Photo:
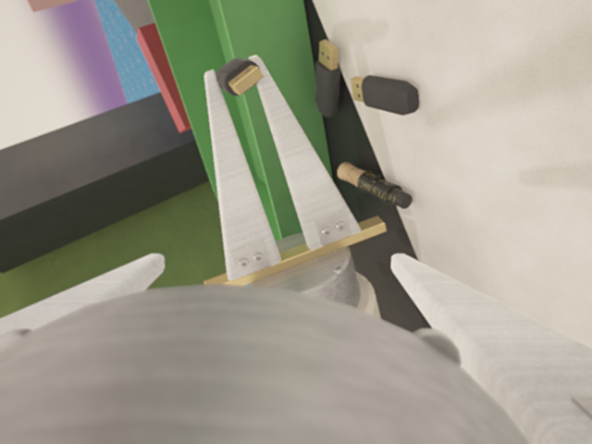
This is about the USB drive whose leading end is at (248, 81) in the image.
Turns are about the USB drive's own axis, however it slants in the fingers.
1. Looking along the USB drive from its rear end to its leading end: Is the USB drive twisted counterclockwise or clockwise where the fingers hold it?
Clockwise
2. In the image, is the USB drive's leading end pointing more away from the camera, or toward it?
Toward
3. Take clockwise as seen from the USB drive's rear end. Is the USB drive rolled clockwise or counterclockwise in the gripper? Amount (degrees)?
Clockwise, 18 degrees
